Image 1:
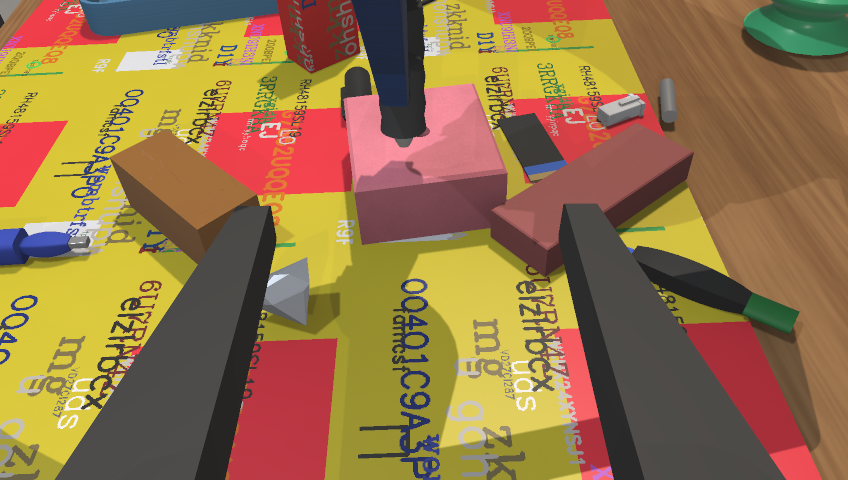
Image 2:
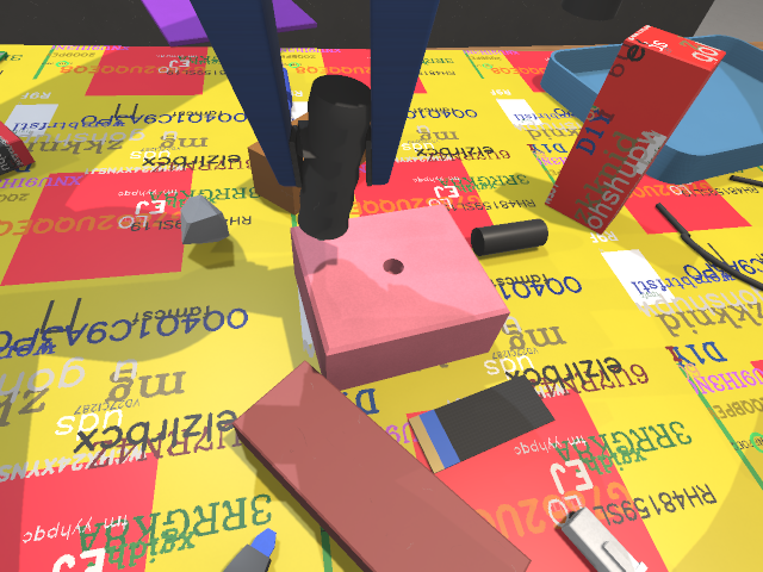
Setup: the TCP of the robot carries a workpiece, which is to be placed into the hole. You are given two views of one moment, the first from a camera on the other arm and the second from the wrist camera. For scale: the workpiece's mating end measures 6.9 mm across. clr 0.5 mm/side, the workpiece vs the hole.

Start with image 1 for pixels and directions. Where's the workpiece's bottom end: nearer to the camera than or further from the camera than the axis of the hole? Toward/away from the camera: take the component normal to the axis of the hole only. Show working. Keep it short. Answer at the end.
Image 1: tip at (404,145), hole at (420,131)
Image 2: tip at (321,236), hole at (393,266)
Let g be the gap along the axis, d the offset away from image 1's camera, and s the offset to the right in image 1
s ≈ -6.9 mm
In image 1 it looks -4.7 mm out along the axis: 0.82 g + 0.57 d + 0.01 s = -4.7
In image 2 it looks -26.3 mm across the axis (right is positive): 0.93 d + 0.36 s = -26.3
Solving: g = 12.2 mm, d = -25.6 mm
Answer: nearer

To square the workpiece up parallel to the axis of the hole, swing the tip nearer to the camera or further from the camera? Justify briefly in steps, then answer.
If it were straight, the workpiece would be seen about 54° from end-on
It's seen about 61° from end-on
Its rear end leans 61 - 54 = 7° further from the camera, so its tip points nearer to the camera
Answer: further
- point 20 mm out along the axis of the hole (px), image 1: (418,89)
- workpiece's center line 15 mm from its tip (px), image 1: (402,108)
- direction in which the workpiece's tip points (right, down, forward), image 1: [0.02, 0.80, 0.60]
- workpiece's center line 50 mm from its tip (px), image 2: (341,100)
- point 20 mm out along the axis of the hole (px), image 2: (400,226)
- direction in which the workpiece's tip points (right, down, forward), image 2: [-0.21, 0.61, 0.76]
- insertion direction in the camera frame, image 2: [-0.09, 0.63, 0.77]
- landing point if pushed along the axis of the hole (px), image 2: (321,260)
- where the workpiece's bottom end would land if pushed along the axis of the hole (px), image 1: (406,170)

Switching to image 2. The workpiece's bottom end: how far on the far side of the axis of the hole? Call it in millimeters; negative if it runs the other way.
0.5
